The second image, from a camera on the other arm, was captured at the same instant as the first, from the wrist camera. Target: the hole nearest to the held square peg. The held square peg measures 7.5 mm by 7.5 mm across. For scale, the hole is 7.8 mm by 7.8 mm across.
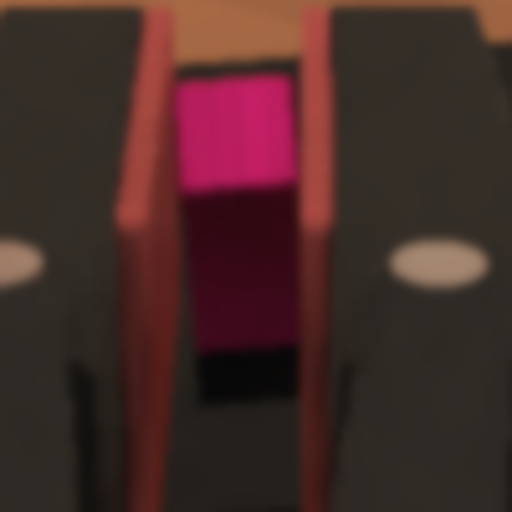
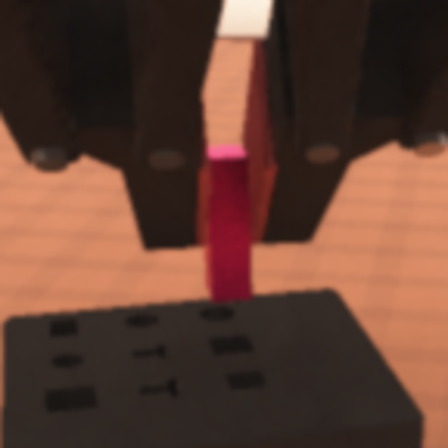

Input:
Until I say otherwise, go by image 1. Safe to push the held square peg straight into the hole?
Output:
Yes. It's lined up and straight, so slide it straight in.

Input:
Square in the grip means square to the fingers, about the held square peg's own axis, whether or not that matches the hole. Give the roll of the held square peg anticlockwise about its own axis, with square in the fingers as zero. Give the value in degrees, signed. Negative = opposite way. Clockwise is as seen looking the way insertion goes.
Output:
+5
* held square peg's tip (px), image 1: (245,297)
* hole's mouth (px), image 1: (248,353)
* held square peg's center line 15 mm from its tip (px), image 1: (240,208)
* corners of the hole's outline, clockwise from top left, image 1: (190,307), (297,299), (306,399), (197,407)
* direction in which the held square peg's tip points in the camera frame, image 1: [0.00, 0.43, 0.90]
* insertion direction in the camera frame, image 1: [0.00, 0.44, 0.90]
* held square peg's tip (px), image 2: (229,294)
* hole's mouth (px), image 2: (231,344)
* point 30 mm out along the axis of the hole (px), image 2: (224,188)
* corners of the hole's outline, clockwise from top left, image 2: (207,338), (247,334), (255,351), (214,355)
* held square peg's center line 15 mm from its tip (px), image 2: (225,215)
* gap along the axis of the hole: 10 mm
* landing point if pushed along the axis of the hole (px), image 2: (231,344)
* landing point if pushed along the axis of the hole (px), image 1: (248,352)
